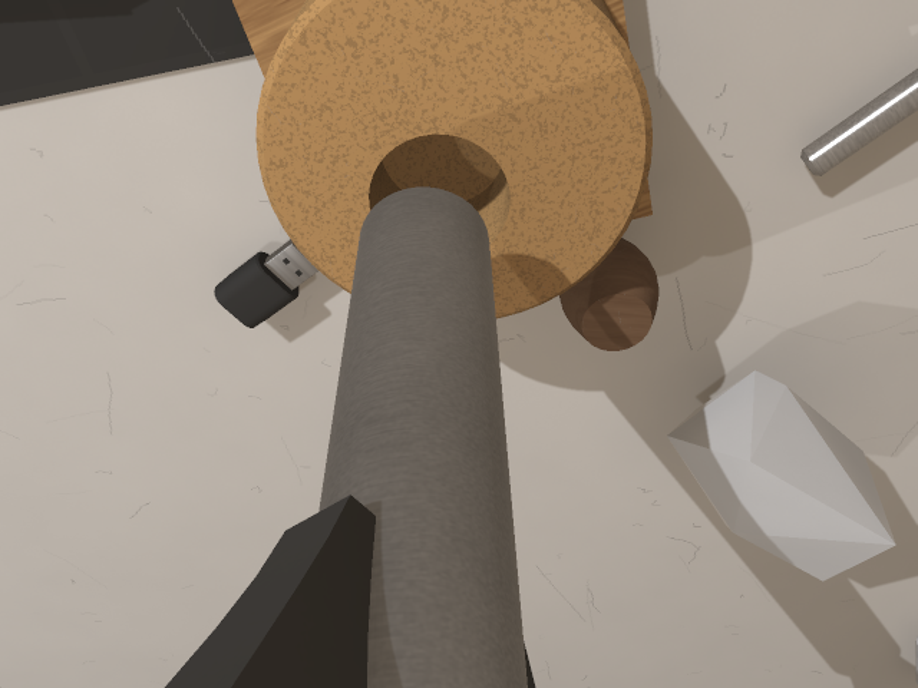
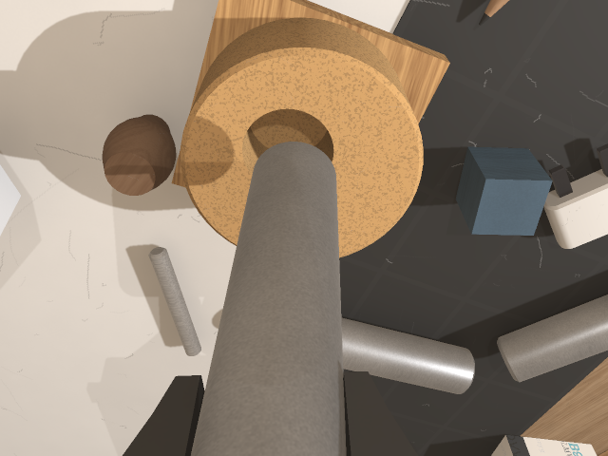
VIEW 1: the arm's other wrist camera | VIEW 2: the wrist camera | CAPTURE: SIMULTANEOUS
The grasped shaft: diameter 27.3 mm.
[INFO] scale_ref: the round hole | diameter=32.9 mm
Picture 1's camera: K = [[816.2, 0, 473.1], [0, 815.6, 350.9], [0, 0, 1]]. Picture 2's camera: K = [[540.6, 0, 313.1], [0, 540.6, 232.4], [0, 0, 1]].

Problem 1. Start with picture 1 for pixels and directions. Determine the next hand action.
Move the grasped shaft 3 mm right. Then slide it straight in.
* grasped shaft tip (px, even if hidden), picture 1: x=424, y=240
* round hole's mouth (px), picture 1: x=439, y=201
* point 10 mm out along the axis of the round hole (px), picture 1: x=438, y=222
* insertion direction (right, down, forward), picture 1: [-0.01, -0.61, 0.79]
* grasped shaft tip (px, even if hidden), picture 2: x=294, y=176
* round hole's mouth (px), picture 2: x=288, y=152
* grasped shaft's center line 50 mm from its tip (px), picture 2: x=285, y=275
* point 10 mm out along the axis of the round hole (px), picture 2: x=287, y=165
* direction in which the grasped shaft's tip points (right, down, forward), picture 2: [0.02, -0.58, 0.81]
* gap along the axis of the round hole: 20 mm
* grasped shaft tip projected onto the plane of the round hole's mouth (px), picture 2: x=295, y=148
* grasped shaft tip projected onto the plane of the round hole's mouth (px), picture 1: x=428, y=196
